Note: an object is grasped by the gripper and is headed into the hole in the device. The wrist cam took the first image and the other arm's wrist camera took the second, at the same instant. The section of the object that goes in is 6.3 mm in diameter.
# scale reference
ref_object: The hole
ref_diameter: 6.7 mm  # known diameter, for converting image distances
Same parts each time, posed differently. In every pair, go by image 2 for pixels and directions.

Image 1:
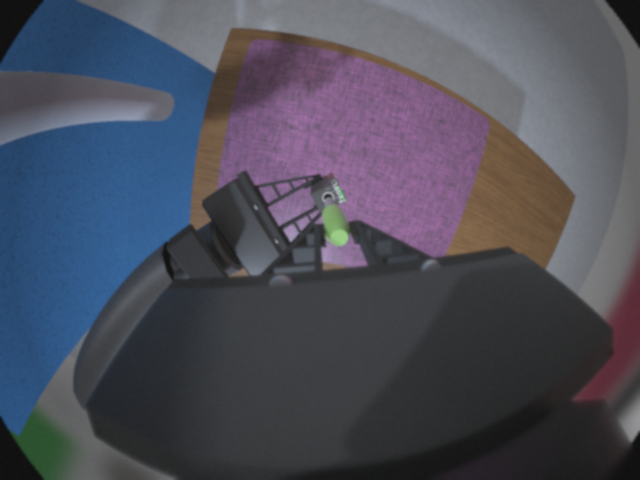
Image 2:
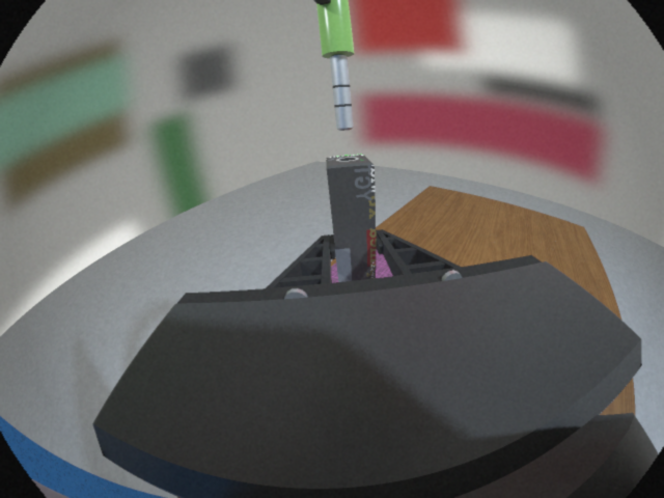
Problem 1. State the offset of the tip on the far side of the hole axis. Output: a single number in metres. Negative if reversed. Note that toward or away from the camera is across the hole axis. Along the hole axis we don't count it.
0.0000

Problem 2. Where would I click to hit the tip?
(345, 130)

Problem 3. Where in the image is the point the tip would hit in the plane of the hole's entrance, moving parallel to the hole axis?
(347, 159)

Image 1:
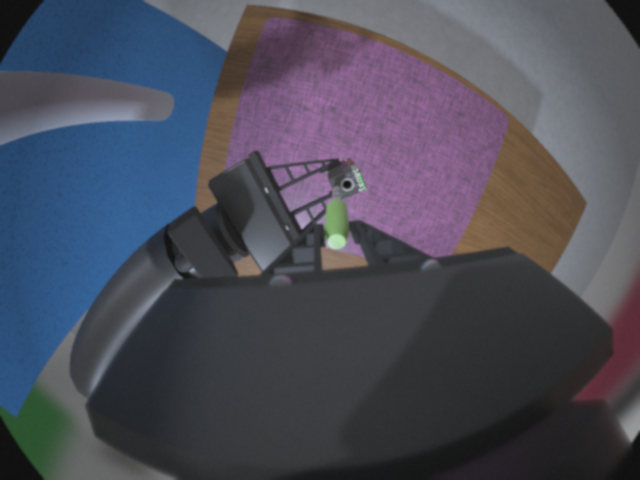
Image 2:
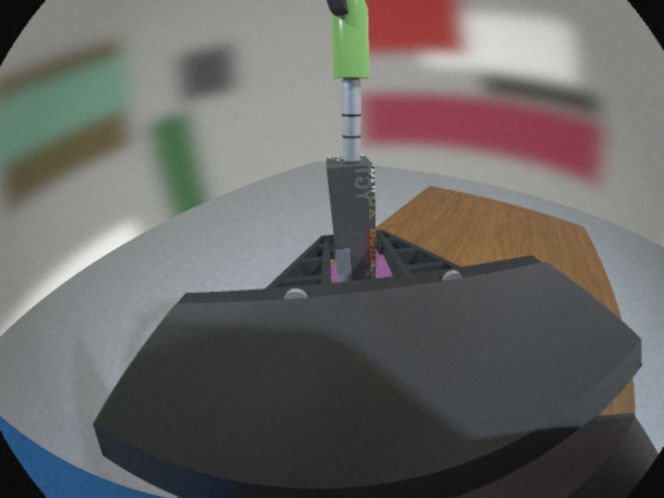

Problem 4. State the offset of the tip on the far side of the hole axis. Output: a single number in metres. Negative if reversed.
-0.0073

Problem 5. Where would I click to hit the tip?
(351, 161)

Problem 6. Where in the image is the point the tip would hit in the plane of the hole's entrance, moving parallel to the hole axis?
(351, 162)

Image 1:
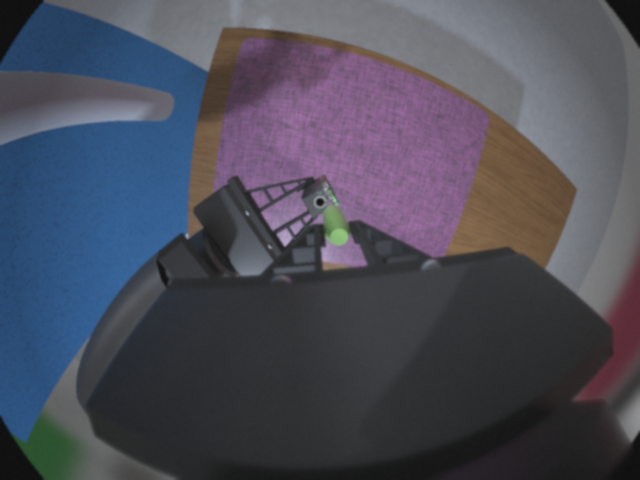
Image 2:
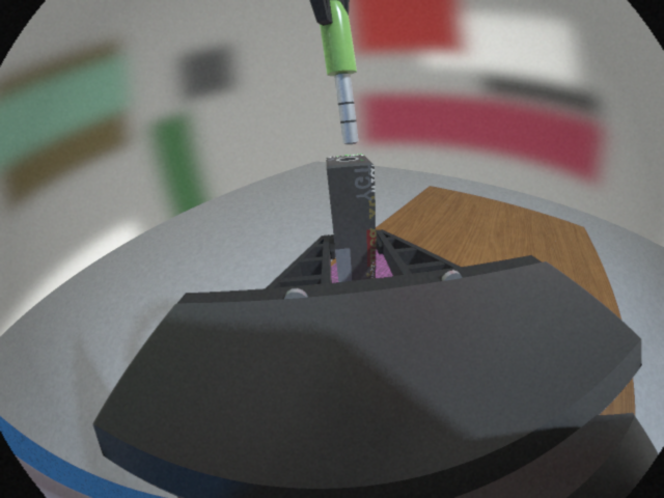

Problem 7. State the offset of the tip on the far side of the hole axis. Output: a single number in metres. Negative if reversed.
0.0059

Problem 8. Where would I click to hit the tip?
(350, 144)

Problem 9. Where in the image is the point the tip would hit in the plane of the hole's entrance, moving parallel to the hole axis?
(351, 156)

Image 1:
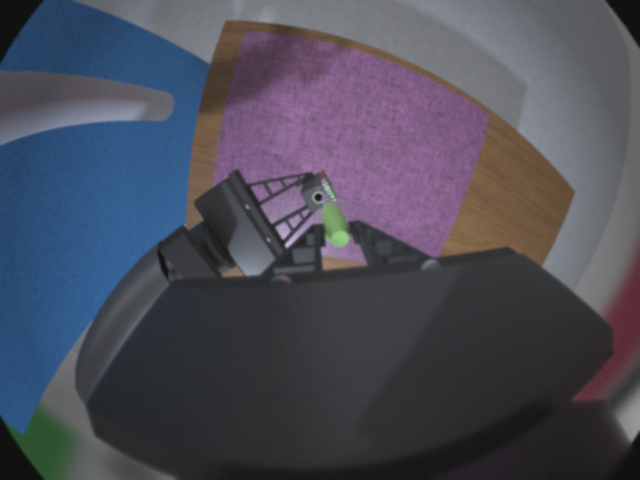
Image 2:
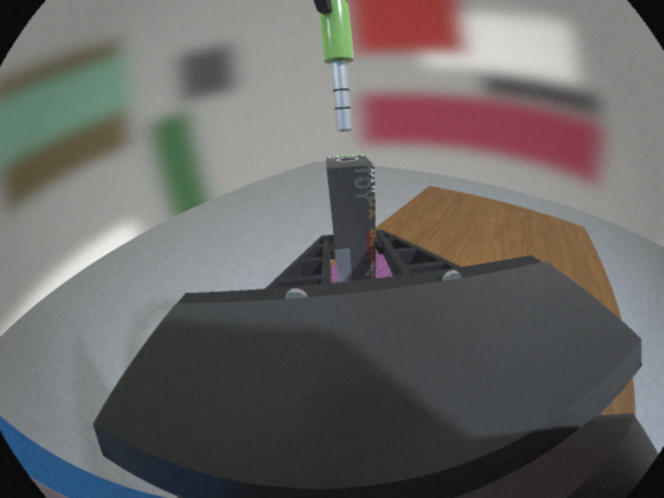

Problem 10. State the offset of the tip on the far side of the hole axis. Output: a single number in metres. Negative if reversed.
0.0056

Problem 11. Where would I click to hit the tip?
(344, 131)

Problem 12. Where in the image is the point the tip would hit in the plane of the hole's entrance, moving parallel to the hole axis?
(346, 156)

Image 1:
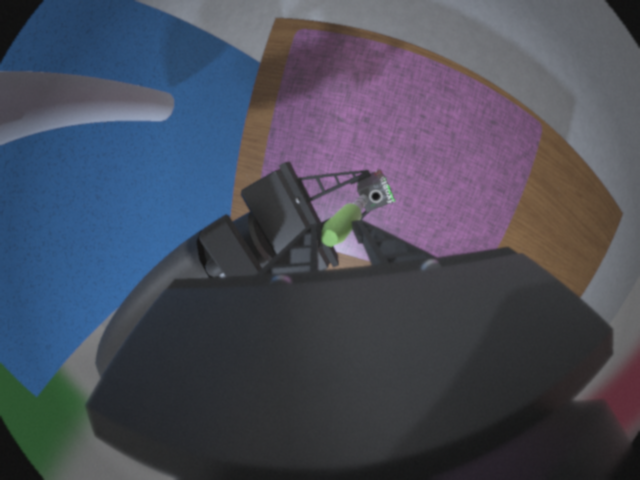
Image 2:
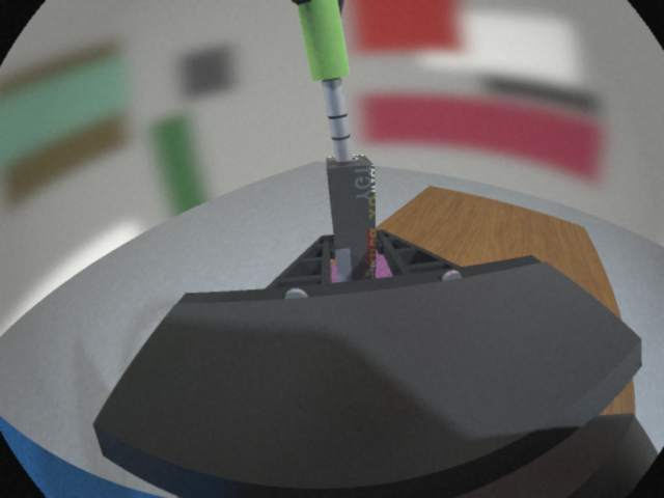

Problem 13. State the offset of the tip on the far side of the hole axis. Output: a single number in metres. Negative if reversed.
-0.0080

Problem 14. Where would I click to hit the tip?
(344, 160)

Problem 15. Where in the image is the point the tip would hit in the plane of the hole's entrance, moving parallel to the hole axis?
(344, 163)

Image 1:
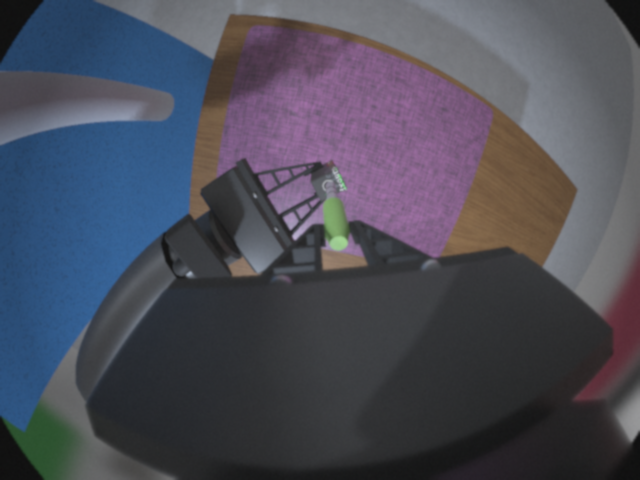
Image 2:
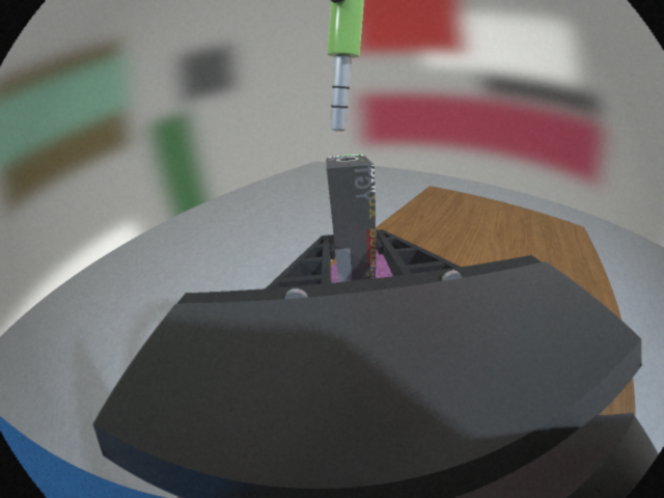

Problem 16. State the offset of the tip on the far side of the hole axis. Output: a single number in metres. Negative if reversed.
0.0015

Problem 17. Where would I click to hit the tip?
(337, 130)

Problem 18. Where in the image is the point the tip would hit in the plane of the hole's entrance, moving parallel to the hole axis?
(340, 159)
